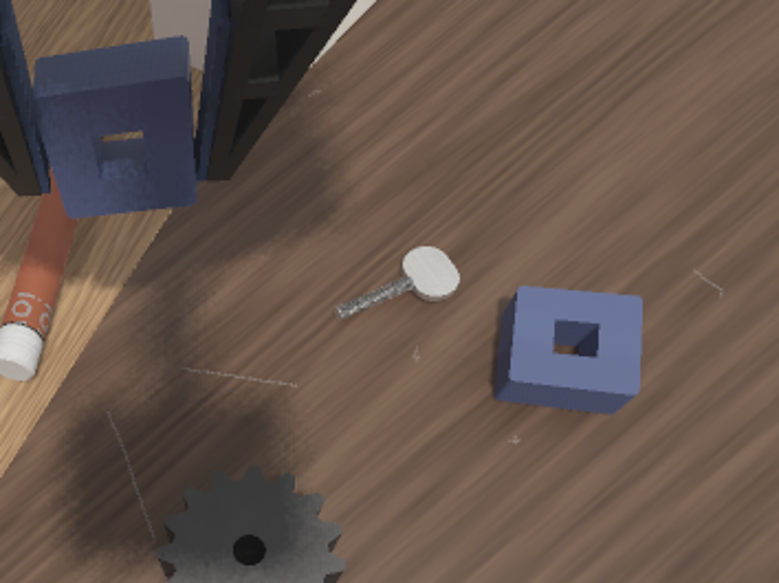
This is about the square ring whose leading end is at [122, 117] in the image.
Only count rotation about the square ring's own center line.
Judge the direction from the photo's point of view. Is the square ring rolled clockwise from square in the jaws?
no
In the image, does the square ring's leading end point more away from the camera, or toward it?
away
